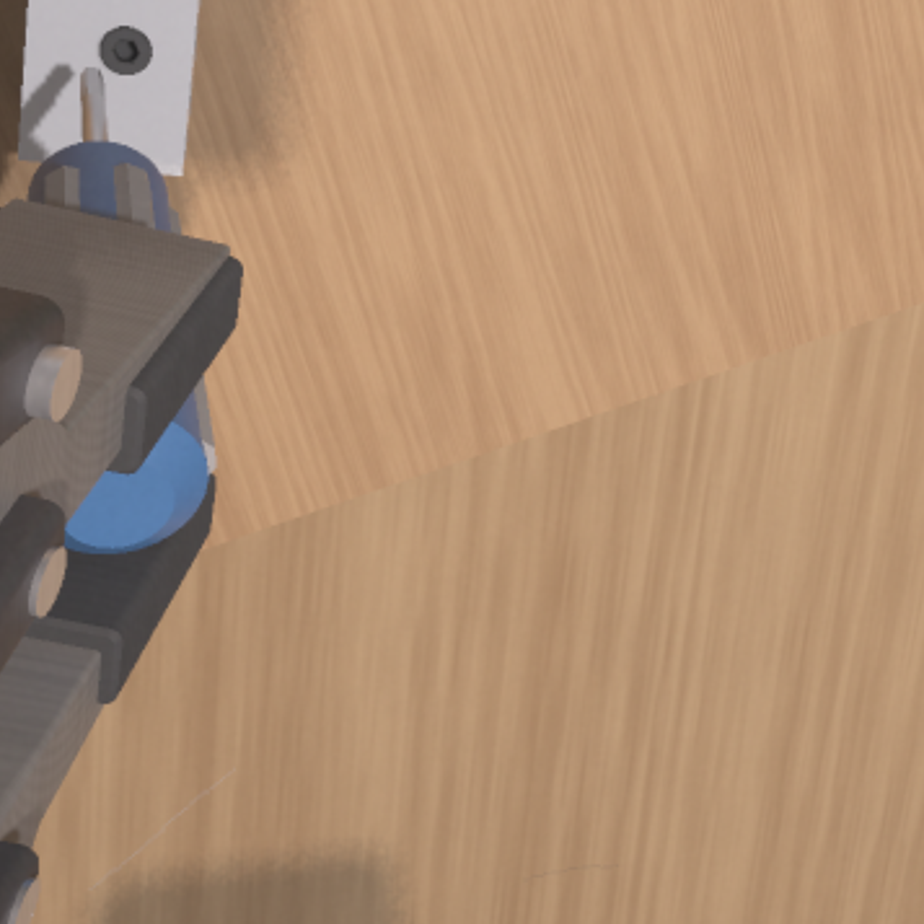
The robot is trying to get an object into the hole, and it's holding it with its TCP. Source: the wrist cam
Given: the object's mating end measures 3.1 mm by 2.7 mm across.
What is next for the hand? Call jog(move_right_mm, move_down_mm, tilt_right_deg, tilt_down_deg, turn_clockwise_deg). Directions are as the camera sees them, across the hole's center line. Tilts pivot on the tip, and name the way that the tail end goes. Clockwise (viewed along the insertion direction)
jog(3.6, -0.9, -5, -12, 0)
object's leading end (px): (91, 76)
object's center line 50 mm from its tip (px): (101, 239)
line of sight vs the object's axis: 21.6°
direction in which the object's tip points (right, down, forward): [-0.38, -0.46, 0.81]
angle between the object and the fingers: 22.9°
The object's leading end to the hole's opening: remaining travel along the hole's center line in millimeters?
Unclear when looking along the axis: probably 2 to 27 mm. A side view would help.
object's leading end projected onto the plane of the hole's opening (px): (100, 59)
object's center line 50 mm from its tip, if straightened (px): (49, 158)
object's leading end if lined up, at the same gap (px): (118, 68)
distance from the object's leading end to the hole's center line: 3.8 mm
